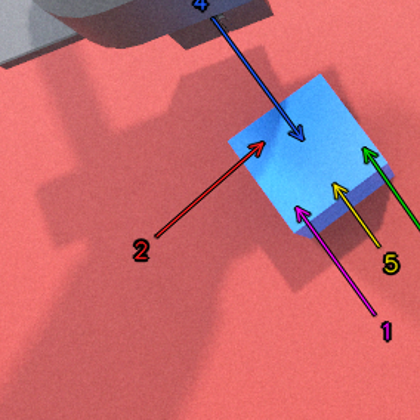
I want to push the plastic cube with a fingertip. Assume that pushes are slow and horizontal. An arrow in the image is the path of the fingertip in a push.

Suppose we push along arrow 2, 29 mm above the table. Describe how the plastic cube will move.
It slides, and turns clockwise by about 30° (seen from above).
